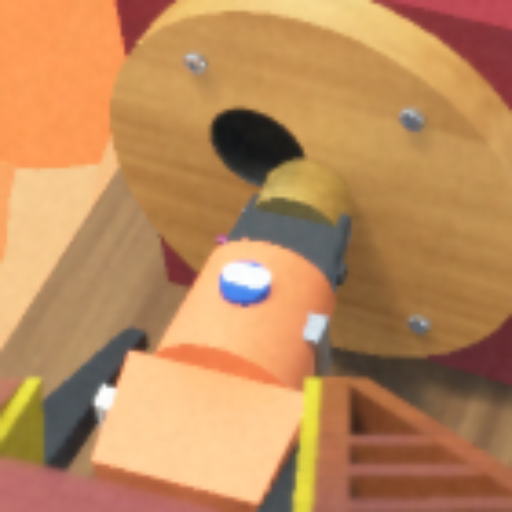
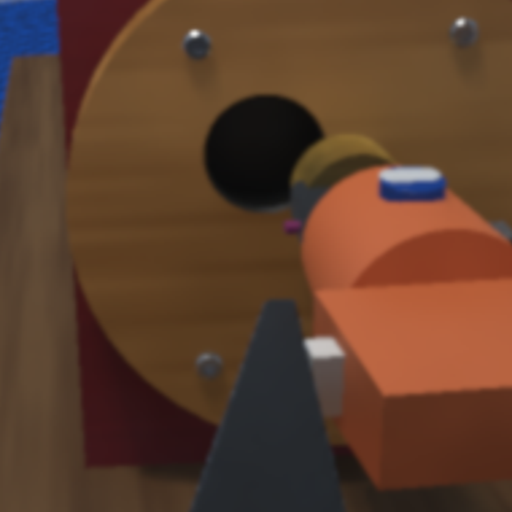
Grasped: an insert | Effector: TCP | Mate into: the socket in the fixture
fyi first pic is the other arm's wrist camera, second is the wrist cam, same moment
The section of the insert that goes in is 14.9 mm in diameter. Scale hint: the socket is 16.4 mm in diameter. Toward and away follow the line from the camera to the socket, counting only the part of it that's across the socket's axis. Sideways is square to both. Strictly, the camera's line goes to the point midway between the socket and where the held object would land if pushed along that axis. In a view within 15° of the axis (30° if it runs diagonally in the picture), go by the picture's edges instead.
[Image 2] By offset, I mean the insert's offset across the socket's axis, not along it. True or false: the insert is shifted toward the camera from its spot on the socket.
False
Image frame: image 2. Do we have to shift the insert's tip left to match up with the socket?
yes
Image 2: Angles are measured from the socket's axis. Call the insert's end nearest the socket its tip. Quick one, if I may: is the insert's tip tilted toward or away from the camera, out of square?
Toward
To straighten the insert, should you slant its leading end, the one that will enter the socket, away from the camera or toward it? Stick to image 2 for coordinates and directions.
away
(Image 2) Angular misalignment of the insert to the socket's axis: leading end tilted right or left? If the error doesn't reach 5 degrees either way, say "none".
none
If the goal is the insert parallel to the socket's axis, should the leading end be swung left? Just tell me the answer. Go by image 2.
no
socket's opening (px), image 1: (258, 150)
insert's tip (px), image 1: (314, 186)
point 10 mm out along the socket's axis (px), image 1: (230, 190)
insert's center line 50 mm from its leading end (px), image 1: (203, 441)
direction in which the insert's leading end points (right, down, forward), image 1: [0.29, -0.73, 0.62]
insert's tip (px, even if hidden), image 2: (339, 178)
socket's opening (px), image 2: (265, 154)
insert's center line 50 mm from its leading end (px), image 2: (471, 373)
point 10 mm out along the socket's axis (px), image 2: (273, 177)
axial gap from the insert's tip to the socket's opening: 1 mm
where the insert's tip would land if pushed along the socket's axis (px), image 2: (338, 176)
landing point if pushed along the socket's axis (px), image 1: (316, 182)
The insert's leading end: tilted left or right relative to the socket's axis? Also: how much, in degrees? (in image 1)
left, 7 degrees
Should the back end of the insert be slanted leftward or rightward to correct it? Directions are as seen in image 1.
It should be slanted leftward.
